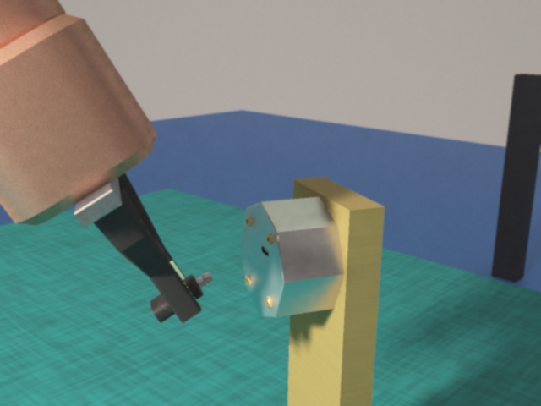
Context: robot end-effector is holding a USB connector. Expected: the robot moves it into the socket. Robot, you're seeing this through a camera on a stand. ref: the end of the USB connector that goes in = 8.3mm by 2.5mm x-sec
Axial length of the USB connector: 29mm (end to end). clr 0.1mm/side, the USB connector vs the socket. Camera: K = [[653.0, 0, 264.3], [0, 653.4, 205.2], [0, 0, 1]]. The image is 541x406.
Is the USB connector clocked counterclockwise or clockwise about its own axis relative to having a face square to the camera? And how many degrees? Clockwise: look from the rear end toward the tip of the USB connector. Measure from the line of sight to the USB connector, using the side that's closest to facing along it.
clockwise, 21°
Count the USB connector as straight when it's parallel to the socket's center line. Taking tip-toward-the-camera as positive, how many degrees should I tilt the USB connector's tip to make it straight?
-17 degrees
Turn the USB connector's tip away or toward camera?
away
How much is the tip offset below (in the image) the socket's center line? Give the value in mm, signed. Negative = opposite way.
8
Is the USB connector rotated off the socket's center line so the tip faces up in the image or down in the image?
up
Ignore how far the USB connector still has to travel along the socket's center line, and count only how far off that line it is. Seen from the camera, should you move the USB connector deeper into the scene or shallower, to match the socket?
Shallower
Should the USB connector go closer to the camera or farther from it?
Closer
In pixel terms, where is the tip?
(211, 275)
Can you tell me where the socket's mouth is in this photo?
(265, 251)
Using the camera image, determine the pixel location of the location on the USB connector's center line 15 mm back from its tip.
(182, 294)
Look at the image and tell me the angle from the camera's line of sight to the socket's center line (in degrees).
70°
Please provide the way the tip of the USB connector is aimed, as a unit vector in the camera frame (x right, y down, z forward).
[0.84, -0.54, 0.09]
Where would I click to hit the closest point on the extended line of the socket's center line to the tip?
(211, 257)
